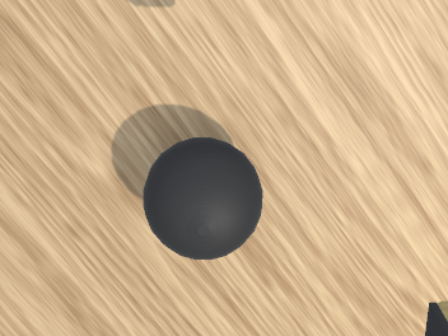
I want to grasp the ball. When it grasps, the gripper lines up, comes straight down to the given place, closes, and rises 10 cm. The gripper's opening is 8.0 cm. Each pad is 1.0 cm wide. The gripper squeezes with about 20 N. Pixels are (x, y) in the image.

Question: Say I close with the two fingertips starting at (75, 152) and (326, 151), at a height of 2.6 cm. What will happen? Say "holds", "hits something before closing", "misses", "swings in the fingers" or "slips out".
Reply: slips out
